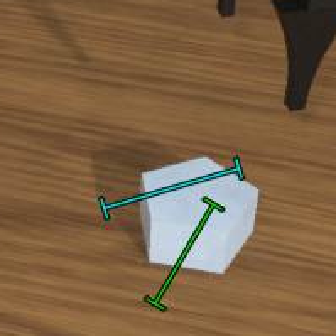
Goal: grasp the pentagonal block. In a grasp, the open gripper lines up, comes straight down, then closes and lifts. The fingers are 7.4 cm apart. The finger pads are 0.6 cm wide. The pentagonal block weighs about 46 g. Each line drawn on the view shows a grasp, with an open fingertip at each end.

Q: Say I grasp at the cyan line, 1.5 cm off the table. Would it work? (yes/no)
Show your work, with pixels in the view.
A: Open fingertips: [104, 208] and [239, 168]
Way in: clear.
The fingers overlap it by 1.1 cm from their tips.
Width at the pads: 3.8 cm
Once gripped, the pads press on it about 20° from head-on.
Weight: about 46 g
Center of mass: [194, 214], 2.0 cm horizontally from the middle of where it's gripped
The pads can hold that.
Answer: yes
